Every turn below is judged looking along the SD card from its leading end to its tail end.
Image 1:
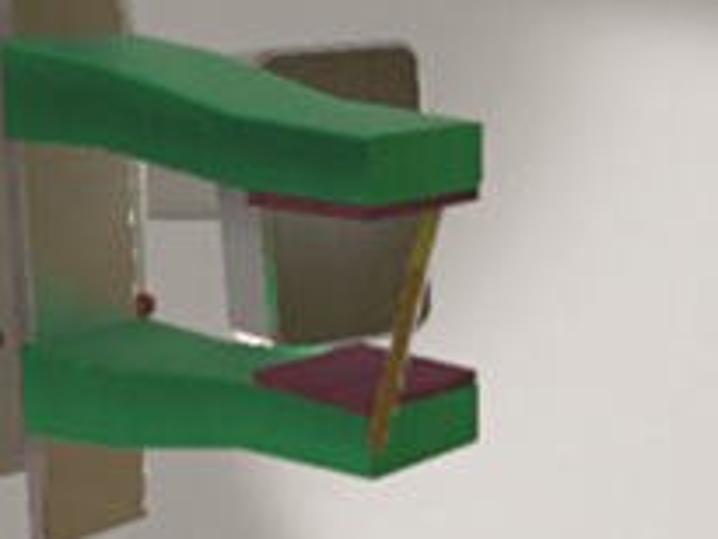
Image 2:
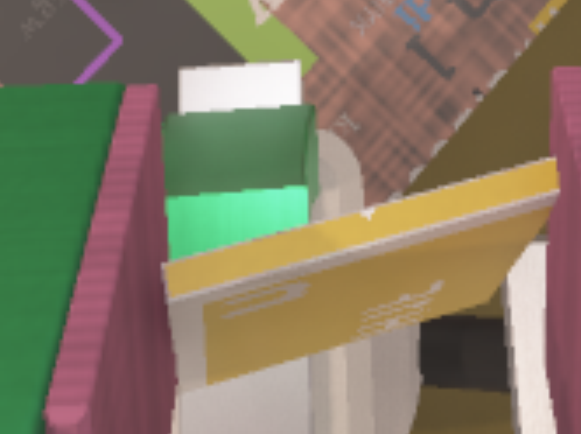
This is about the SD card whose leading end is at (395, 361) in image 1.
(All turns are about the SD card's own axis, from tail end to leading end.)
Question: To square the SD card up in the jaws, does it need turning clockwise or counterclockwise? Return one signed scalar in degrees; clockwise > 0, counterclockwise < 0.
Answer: -12.9
